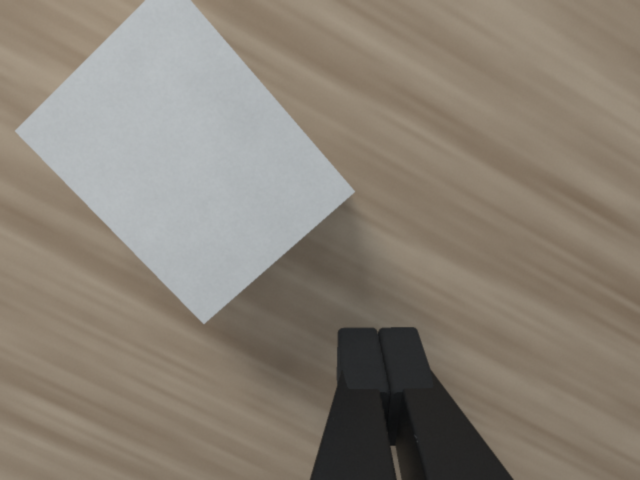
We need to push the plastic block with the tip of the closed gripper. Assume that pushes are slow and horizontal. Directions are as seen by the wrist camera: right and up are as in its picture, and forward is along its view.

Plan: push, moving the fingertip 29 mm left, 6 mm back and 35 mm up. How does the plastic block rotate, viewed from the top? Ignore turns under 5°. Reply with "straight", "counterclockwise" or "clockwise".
straight
